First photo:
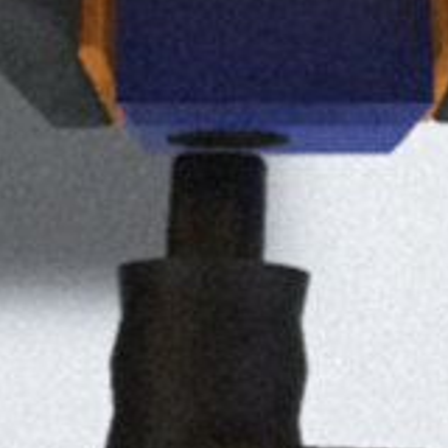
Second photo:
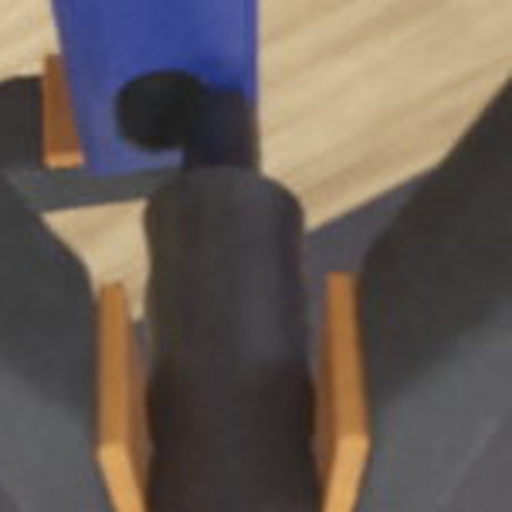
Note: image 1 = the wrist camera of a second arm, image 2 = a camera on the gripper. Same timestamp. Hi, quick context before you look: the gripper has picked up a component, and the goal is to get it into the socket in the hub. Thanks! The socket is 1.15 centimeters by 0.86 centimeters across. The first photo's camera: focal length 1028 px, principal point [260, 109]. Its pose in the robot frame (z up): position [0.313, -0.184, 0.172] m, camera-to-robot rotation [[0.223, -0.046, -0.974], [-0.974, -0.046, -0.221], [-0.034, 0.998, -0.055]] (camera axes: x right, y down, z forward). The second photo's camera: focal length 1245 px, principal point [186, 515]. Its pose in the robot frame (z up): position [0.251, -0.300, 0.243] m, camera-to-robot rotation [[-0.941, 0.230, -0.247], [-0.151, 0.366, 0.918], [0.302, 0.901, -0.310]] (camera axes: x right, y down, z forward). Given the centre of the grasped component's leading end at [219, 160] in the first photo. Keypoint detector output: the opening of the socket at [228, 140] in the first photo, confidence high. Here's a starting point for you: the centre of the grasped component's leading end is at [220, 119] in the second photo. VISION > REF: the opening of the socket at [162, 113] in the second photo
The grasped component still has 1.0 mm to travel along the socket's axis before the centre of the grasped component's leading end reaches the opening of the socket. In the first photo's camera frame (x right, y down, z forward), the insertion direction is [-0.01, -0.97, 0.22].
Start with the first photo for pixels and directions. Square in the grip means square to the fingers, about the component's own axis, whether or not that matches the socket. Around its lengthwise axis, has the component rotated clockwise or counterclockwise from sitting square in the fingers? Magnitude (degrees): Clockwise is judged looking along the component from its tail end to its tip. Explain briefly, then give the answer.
Across its tip, its midline runs from [174, 160] to [265, 160]
Square in the fingers, that would run from [173, 158] to [265, 162]
So it's rolled about 8° counterclockwise
Answer: counterclockwise, 8°
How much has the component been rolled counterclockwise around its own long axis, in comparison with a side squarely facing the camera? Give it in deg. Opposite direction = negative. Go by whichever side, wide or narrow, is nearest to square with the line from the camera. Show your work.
Across its tip, its midline runs from [174, 160] to [265, 160]
Square to the camera, that would run from [173, 158] to [265, 162]
So it's rolled about 10° counterclockwise
Answer: +10
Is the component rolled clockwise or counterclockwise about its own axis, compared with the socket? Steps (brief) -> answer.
Across its tip, its midline runs from [174, 160] to [265, 160]
Matched to the socket, that would run from [173, 158] to [265, 162]
So it's rolled about 8° counterclockwise
Answer: counterclockwise
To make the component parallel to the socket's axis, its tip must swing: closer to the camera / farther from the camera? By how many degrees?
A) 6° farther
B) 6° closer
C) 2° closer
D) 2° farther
B
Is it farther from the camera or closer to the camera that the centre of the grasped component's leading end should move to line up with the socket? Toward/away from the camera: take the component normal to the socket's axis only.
closer
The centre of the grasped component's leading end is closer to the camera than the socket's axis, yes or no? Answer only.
no
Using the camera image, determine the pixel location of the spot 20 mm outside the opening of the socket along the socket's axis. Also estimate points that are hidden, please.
[227, 351]
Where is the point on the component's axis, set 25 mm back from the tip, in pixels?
[206, 414]
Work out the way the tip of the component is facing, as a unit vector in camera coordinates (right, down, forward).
[0.04, -0.94, 0.33]
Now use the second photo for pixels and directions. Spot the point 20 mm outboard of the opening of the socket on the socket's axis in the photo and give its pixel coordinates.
[190, 293]
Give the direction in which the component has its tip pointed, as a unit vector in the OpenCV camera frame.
[-0.02, -0.95, 0.30]
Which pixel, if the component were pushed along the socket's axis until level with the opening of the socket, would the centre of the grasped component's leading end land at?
[219, 111]
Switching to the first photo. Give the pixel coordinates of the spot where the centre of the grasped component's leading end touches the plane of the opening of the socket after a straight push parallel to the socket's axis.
[219, 150]
